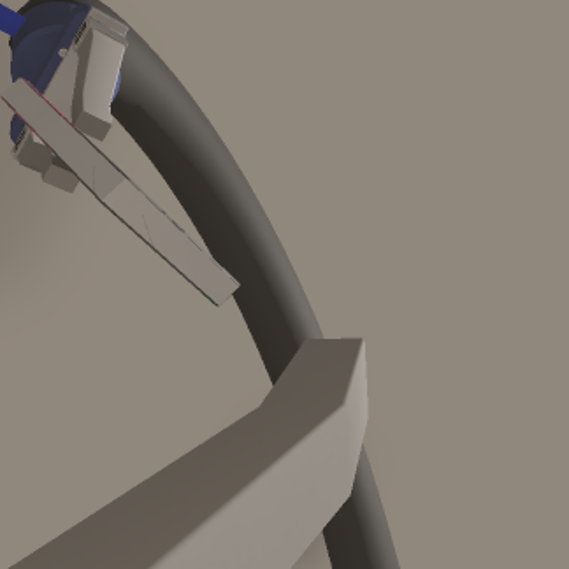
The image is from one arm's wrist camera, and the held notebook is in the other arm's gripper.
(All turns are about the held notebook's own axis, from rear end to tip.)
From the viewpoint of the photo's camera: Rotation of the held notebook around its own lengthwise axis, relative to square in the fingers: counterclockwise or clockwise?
clockwise
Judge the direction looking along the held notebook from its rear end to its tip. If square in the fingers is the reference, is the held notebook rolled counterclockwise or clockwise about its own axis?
counterclockwise
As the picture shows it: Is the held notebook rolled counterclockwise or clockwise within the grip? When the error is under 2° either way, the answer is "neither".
clockwise
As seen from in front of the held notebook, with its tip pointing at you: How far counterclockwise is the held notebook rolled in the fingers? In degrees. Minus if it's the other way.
-23
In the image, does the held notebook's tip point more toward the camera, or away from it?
toward
